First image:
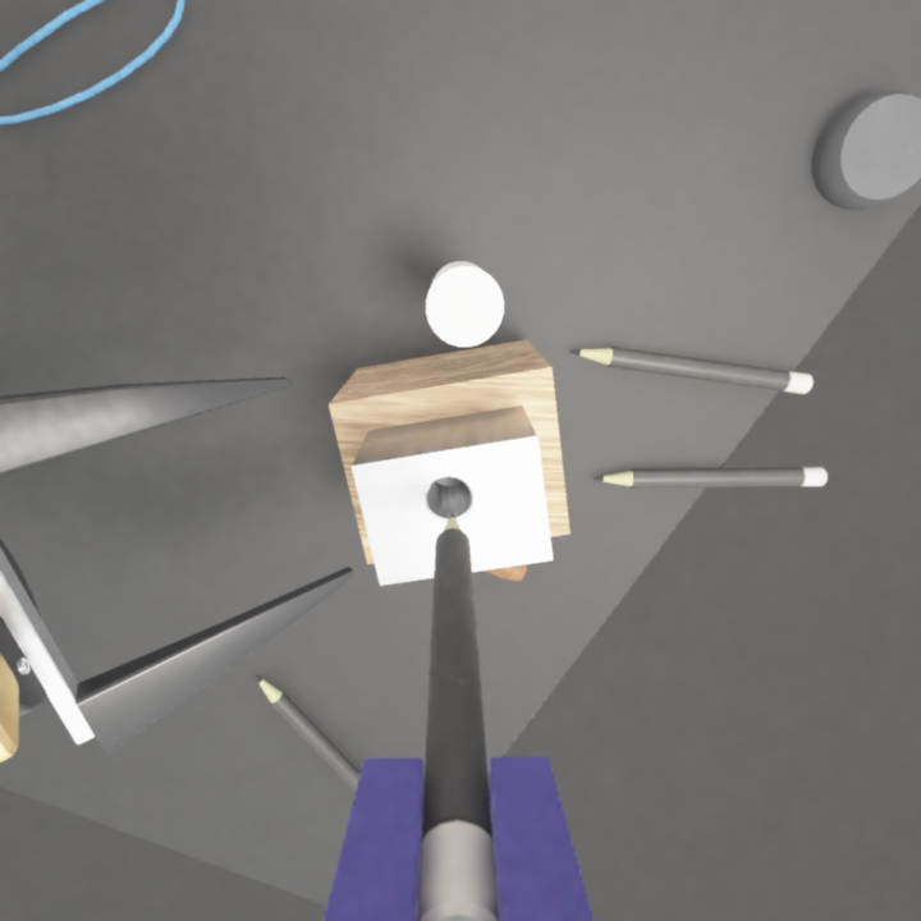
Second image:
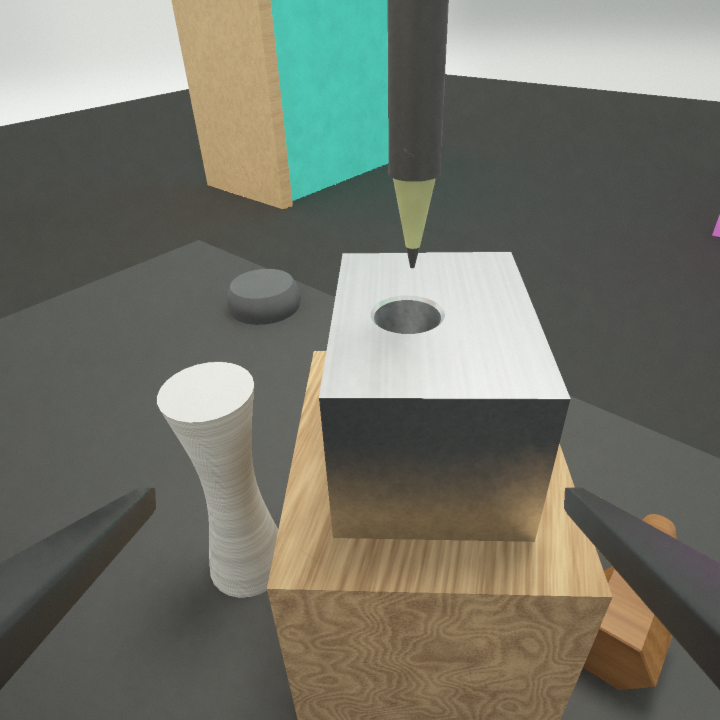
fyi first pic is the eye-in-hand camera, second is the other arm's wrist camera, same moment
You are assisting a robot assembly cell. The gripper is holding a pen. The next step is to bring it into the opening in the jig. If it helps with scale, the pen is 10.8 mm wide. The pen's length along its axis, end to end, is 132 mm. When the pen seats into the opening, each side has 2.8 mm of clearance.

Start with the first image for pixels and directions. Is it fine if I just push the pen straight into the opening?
Yes. It's lined up and straight, so slide it straight in.
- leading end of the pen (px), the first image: (452, 515)
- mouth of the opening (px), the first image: (449, 499)
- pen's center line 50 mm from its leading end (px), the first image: (453, 594)
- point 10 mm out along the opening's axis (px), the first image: (449, 510)
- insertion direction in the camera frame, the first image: [0.00, -0.34, 0.94]
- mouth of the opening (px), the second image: (407, 313)
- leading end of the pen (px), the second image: (412, 267)
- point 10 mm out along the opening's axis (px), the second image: (408, 276)
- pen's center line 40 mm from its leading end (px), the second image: (416, 75)
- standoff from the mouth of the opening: 11.9 mm
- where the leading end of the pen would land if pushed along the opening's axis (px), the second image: (411, 311)
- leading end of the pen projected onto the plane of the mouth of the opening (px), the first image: (452, 501)
